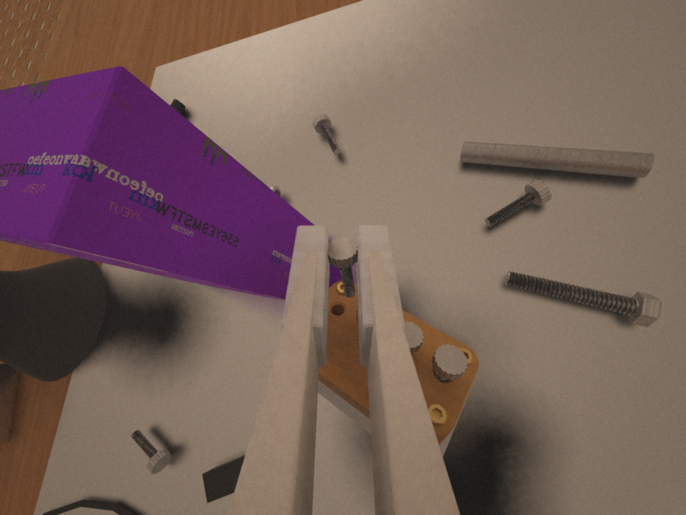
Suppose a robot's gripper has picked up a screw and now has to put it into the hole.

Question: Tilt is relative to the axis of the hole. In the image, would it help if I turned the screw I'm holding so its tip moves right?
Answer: No
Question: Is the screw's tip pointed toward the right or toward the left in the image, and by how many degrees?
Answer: Toward the right, 7°
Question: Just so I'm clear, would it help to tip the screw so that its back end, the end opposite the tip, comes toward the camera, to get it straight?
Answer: No
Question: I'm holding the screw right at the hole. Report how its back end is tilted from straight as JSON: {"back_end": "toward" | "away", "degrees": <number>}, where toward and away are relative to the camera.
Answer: {"back_end": "toward", "degrees": 2}
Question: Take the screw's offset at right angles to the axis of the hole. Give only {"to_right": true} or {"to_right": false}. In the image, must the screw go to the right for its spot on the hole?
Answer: {"to_right": false}
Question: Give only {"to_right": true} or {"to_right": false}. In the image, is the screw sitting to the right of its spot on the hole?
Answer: {"to_right": true}
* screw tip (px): (350, 293)
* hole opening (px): (337, 308)
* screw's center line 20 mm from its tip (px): (343, 255)
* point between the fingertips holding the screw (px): (342, 249)
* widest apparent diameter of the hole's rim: 14 px
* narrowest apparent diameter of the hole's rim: 11 px
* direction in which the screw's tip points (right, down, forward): [0.12, 0.67, 0.74]
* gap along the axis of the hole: 9.8 mm
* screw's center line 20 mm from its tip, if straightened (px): (351, 253)
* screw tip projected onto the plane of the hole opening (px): (349, 309)
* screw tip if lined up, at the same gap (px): (337, 292)
